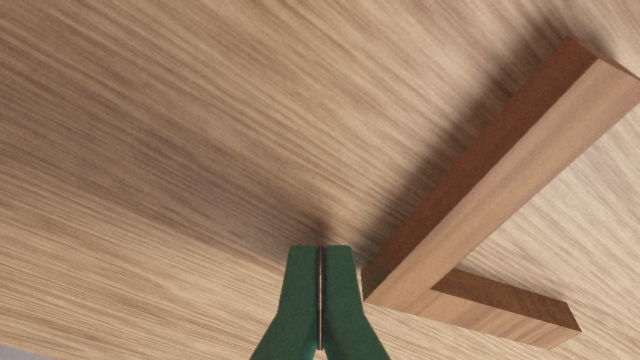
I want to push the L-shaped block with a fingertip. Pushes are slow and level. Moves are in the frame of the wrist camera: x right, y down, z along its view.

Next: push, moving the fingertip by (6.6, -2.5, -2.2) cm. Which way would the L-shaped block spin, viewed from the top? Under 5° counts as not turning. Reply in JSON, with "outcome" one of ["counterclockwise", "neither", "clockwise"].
{"outcome": "clockwise"}

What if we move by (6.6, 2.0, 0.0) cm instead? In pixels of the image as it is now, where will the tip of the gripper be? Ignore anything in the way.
(529, 333)
